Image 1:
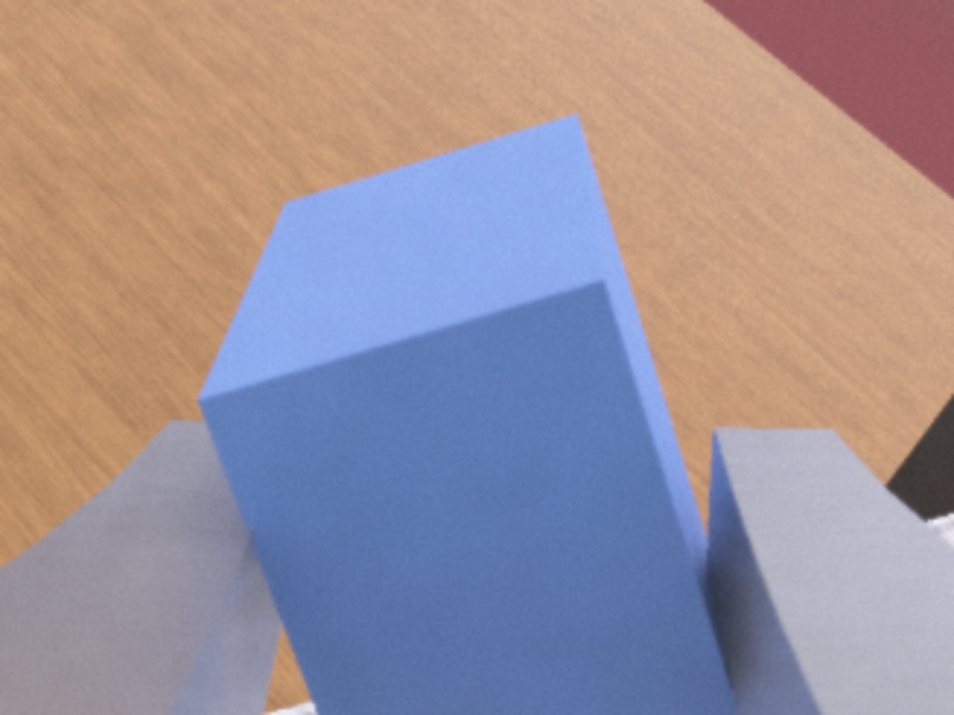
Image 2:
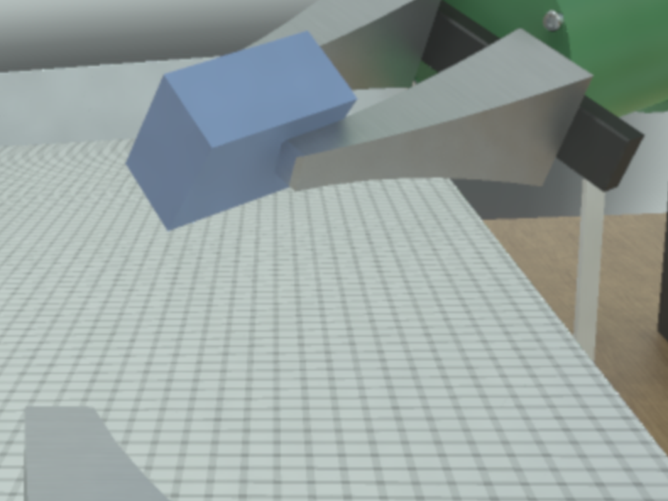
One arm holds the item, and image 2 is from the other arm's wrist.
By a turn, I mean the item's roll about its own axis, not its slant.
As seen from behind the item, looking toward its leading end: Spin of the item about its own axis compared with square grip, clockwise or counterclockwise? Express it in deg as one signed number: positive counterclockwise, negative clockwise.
18
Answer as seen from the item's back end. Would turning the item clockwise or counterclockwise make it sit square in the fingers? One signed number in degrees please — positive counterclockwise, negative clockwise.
-18
